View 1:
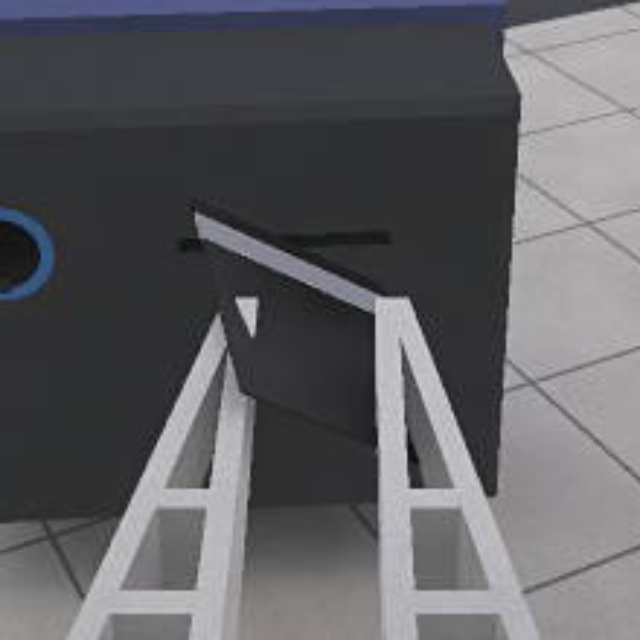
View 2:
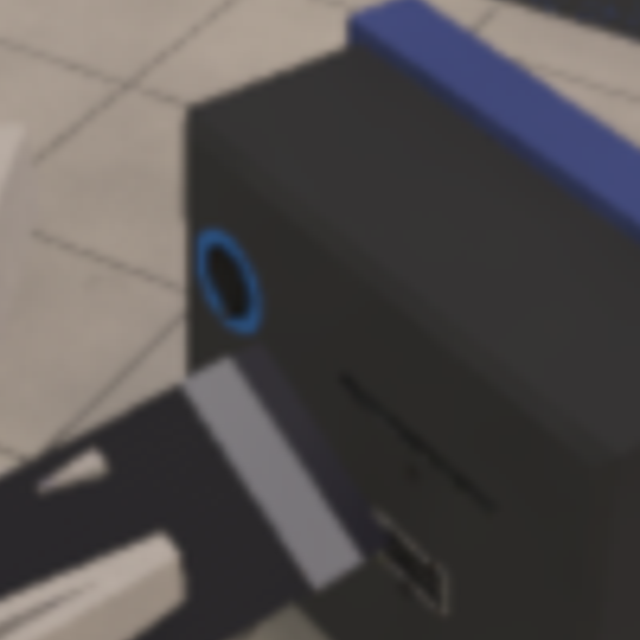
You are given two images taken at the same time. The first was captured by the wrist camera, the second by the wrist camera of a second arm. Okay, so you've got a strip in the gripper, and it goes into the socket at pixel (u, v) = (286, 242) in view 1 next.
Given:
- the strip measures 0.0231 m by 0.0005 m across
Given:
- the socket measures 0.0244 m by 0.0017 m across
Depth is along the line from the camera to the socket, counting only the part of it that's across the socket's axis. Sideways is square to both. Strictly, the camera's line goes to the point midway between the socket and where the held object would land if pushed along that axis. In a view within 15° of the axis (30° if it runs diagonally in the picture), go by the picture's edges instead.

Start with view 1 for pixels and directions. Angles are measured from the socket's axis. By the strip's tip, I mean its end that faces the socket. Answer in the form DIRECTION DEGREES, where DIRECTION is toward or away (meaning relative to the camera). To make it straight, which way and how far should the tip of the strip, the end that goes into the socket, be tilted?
toward 3.7
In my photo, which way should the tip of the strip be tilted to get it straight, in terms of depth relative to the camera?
Toward the camera
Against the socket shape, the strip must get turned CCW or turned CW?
CCW
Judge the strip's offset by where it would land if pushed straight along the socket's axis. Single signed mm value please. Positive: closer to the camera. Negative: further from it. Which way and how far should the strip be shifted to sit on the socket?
-6.1
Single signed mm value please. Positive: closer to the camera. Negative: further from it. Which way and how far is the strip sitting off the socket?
6.1
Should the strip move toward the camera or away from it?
away
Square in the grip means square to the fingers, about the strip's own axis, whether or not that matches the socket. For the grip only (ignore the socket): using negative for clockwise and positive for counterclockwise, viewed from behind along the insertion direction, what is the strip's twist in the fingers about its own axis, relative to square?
-30.7°
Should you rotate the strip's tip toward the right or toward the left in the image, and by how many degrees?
Toward the right, 6.9°
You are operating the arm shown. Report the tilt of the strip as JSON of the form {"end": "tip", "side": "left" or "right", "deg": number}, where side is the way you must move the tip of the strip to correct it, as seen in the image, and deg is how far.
{"end": "tip", "side": "right", "deg": 6.9}
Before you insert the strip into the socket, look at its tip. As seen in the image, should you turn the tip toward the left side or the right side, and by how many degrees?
The right side, 6.9 degrees
